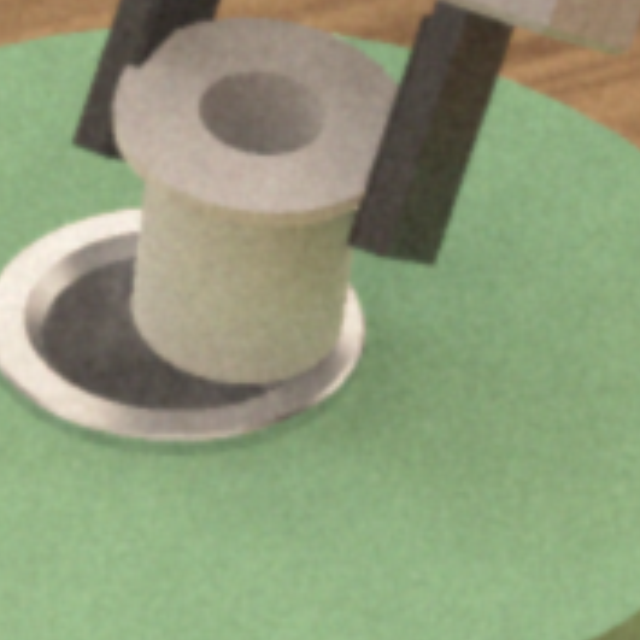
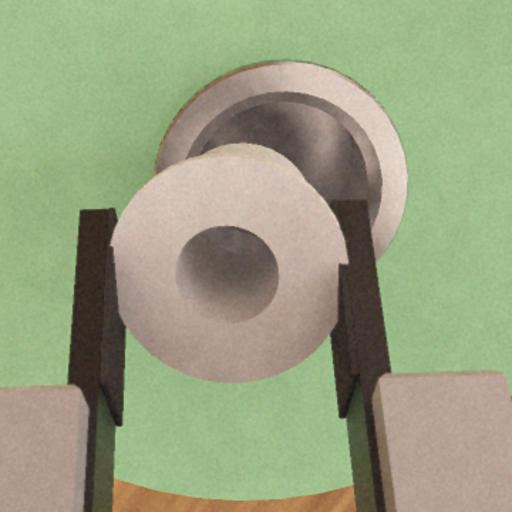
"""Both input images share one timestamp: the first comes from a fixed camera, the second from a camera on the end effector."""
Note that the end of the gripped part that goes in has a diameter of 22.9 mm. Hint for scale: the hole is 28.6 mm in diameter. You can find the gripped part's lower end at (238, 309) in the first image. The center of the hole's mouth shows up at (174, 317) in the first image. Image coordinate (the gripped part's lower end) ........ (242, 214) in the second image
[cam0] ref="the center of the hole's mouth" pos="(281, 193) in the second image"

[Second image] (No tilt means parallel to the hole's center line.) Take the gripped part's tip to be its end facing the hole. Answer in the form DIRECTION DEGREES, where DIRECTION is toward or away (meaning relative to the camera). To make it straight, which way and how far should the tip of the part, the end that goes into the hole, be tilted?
toward 4

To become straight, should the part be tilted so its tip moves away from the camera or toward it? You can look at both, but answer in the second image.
It should be tilted so its tip moves toward the camera.

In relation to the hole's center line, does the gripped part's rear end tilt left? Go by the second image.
Yes

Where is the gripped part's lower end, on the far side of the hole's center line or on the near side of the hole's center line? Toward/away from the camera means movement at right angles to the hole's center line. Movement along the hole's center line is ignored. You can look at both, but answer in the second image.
Far side

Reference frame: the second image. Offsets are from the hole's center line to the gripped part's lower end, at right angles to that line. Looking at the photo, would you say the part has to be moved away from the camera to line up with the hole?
No
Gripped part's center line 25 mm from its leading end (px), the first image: (259, 136)
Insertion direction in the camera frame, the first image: [-0.07, 0.84, 0.53]
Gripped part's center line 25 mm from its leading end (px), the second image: (229, 267)
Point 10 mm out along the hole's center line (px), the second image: (286, 214)
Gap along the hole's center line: 0.20 cm
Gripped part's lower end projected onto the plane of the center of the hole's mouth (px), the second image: (241, 210)
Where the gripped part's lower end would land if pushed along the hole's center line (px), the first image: (237, 324)

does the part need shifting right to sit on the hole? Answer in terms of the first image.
no

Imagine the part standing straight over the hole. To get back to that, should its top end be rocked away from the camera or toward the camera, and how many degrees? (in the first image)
Away from the camera, 6 degrees.
